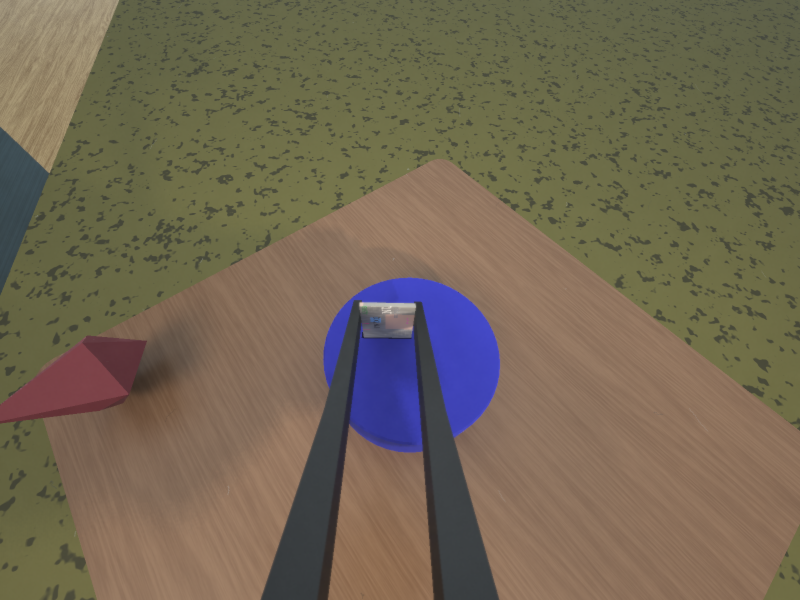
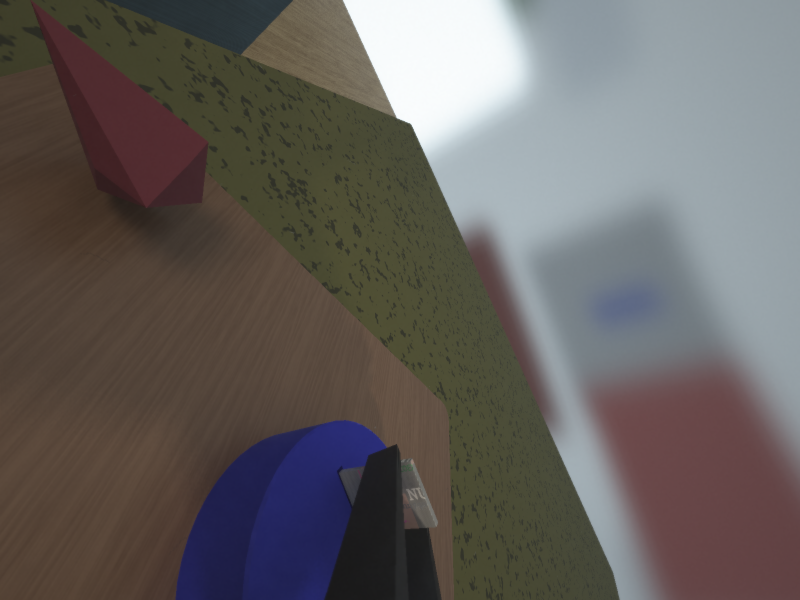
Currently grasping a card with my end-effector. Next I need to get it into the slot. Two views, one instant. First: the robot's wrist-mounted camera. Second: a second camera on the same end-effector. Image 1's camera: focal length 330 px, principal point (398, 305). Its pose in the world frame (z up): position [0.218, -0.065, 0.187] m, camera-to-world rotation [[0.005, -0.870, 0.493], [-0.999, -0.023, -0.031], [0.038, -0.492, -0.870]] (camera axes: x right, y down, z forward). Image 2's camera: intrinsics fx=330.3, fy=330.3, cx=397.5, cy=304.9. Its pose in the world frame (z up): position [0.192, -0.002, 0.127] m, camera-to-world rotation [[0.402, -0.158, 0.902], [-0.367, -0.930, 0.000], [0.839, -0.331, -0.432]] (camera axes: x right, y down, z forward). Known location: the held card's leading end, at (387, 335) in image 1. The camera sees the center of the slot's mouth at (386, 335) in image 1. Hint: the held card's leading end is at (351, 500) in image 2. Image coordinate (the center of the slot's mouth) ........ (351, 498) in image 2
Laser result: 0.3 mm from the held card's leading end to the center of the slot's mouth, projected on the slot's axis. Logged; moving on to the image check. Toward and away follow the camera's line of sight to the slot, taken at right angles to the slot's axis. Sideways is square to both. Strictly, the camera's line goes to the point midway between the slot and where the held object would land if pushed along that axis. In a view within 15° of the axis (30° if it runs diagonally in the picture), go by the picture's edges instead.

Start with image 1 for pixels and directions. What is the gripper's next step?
It's lined up and straight, so slide it straight in.
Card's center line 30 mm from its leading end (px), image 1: (387, 306)
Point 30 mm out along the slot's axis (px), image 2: (418, 492)
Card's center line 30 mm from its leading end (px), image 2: (419, 492)
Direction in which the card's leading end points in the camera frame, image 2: [-0.84, 0.34, 0.43]
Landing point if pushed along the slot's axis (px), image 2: (351, 500)
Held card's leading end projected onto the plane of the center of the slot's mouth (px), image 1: (387, 336)
